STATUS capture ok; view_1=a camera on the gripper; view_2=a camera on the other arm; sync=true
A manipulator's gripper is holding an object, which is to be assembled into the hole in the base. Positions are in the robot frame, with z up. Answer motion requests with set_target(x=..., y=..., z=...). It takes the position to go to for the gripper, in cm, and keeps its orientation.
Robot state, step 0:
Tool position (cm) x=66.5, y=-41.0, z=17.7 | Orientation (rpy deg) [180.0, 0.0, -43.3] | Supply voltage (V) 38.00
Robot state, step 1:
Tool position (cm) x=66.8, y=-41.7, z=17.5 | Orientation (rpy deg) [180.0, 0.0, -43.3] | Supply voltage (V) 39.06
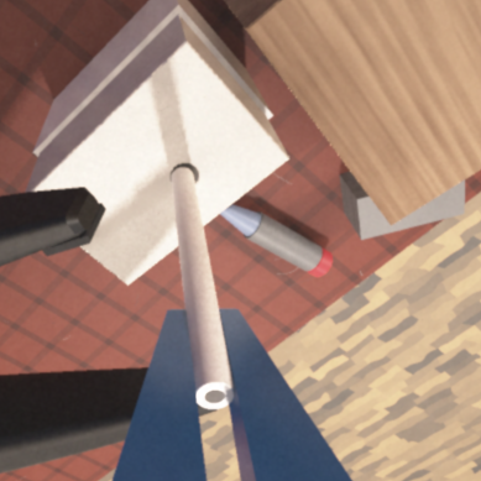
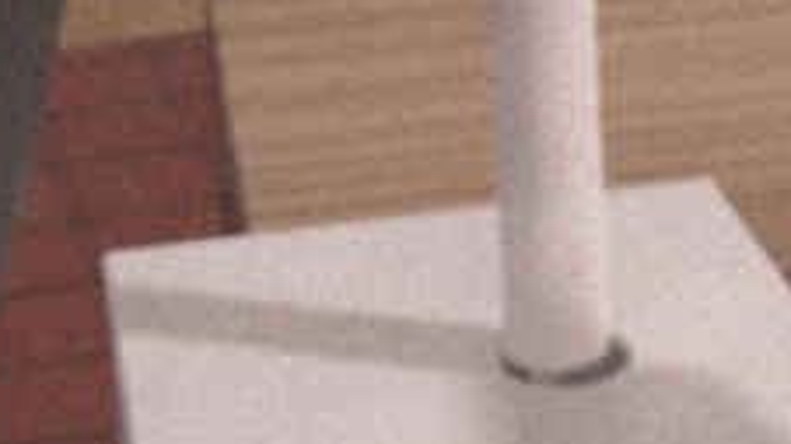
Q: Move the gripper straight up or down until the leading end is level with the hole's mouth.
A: set_target(x=66.8, y=-41.7, z=17.4)

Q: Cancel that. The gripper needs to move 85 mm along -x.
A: set_target(x=58.3, y=-41.7, z=17.5)

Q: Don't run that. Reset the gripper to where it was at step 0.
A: set_target(x=66.5, y=-41.0, z=17.7)
